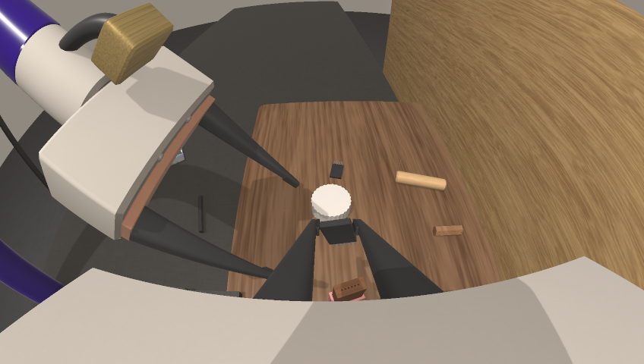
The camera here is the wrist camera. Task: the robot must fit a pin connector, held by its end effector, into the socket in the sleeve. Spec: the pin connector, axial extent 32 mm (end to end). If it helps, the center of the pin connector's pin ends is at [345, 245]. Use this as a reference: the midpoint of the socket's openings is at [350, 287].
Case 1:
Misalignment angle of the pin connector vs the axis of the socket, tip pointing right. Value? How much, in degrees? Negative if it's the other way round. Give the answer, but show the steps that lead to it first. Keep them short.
Tip at [345, 245]
30 mm back along its center line: [335, 224]
If it were straight, that would be at [349, 220]
The difference has a component of 12.8 px left
At about 1.94 px/mm, that's 12.8 / 1.94 = 6.6 mm
Its top leans asin(6.6 / 30) = 13° that way, so its tip points right
Answer: 13
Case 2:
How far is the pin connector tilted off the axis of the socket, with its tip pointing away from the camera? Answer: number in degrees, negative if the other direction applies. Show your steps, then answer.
Tip at [345, 245]
30 mm back along its center line: [335, 224]
If it were straight, that would be at [349, 220]
The difference has a component of 6.4 px towards the camera
At about 1.67 px/mm, that's 6.4 / 1.67 = 3.8 mm
Its top leans asin(3.8 / 30) = 7° that way, so its tip points away from the camera
Answer: 7
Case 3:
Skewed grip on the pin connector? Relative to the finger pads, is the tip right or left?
right
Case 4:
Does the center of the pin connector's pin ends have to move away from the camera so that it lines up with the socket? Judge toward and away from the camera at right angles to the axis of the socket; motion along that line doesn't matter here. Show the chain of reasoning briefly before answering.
Tip at [345, 245], socket at [350, 287]
Gap along the axis ≈ 39.2 mm
Pushed straight in, it lands at [340, 267]
Its miss has a component of 17.4 px away from the camera
Scale that way ≈ 1.26 px/mm
Offset = 17.4 / 1.26 = 13.8 mm
Answer: no
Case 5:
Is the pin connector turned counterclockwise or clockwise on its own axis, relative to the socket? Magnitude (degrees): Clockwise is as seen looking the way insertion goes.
clockwise, 18°
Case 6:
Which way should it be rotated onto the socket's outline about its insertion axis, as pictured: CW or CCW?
CCW
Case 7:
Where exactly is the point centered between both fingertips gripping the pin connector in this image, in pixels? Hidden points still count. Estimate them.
[336, 222]
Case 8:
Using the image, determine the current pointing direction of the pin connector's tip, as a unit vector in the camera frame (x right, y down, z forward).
[0.25, 0.57, 0.78]
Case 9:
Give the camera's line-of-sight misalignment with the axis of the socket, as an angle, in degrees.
17°
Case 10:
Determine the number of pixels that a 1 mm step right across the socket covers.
1.4
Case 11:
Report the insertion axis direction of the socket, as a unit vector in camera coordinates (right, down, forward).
[0.00, 0.64, 0.77]
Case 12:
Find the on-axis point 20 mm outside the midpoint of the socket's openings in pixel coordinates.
[353, 279]
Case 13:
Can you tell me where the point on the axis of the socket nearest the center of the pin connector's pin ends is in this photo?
[356, 269]
